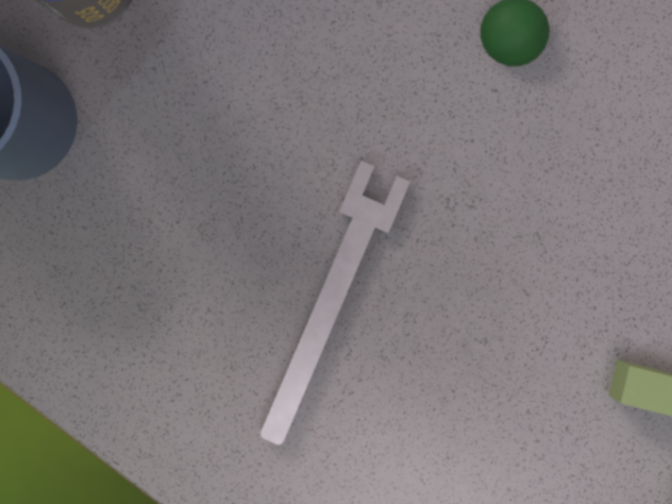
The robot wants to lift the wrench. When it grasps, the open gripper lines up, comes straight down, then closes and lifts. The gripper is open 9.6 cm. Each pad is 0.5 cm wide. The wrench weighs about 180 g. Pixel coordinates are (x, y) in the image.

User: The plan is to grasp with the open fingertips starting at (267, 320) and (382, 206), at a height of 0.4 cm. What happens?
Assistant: A finger hits the wrench on the way in.
